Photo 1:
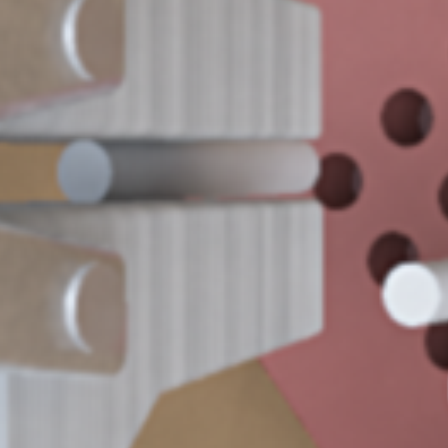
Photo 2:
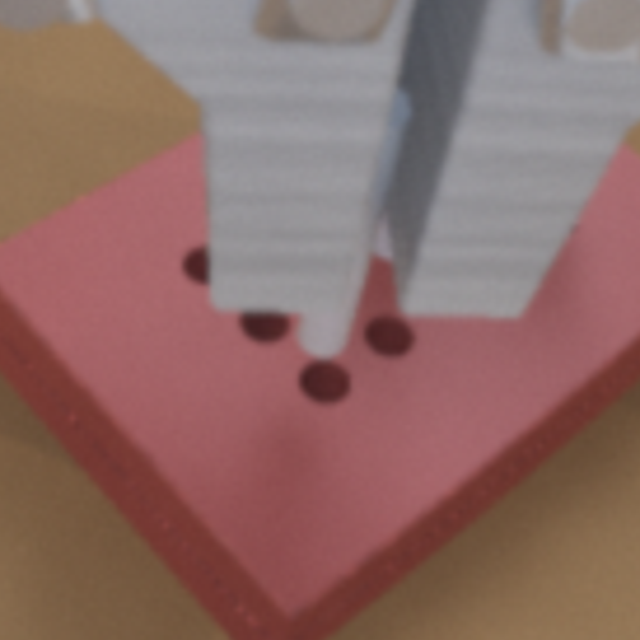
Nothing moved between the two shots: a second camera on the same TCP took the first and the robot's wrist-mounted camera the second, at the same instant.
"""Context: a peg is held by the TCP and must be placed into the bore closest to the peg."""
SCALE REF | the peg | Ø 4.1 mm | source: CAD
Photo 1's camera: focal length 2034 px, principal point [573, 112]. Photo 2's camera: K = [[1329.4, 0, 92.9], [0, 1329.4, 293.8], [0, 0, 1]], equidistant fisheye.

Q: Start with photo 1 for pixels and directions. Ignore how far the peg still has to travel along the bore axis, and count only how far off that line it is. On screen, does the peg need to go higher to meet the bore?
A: No
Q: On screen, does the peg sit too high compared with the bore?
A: Yes
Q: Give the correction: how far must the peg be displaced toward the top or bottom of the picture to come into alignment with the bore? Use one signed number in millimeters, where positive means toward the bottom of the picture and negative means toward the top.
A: +1 mm
